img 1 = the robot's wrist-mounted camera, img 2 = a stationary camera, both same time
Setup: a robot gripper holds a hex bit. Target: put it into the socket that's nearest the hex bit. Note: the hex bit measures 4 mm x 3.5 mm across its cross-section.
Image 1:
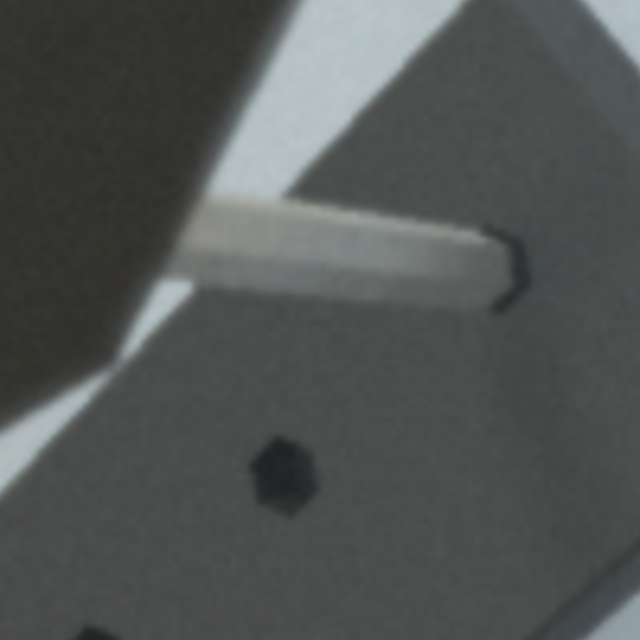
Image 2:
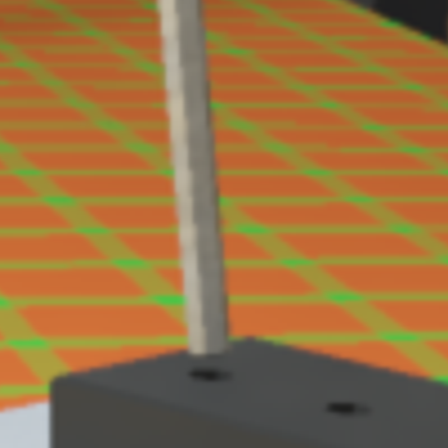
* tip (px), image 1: (478, 271)
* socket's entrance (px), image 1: (493, 270)
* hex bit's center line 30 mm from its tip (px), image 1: (250, 241)
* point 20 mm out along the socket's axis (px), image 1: (299, 296)
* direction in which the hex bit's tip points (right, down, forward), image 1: [0.45, -0.08, 0.89]
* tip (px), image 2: (211, 354)
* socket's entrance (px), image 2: (211, 375)
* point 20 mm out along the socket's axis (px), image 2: (217, 160)
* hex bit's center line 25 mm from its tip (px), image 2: (187, 81)
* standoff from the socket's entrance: 2 mm
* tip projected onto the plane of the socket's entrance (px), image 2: (210, 374)
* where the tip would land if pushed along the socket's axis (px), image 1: (495, 269)
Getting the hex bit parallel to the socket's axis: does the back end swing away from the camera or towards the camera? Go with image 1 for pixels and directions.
away
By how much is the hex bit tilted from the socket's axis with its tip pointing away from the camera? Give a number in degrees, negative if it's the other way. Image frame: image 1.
8
